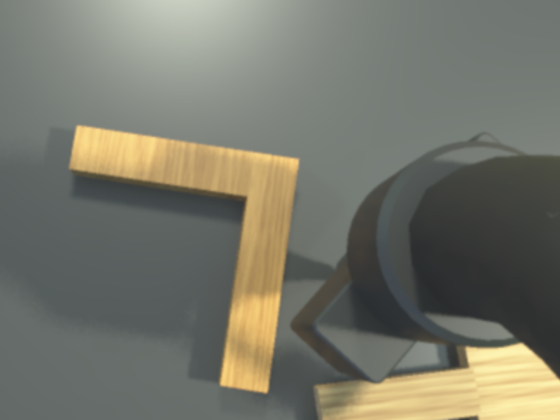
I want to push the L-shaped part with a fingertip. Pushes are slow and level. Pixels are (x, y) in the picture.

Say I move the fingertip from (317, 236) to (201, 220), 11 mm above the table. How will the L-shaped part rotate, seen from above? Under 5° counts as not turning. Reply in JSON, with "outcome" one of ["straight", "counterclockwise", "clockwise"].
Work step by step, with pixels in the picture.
In the picture, it goes mostly left.
The center of mass is at (215, 223).
The push's line passes through the center of mass.
Pushing left, through the center of mass, slides it with almost no turn.
Answer: {"outcome": "straight"}
